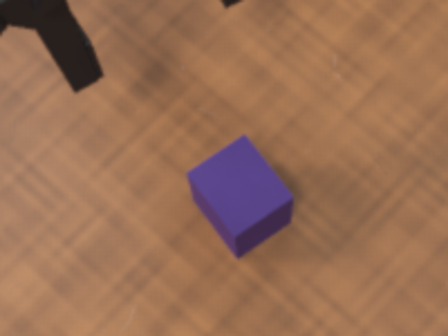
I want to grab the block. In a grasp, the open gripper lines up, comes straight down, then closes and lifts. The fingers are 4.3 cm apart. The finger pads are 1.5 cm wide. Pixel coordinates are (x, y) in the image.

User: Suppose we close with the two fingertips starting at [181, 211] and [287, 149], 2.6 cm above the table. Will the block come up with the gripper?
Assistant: No.
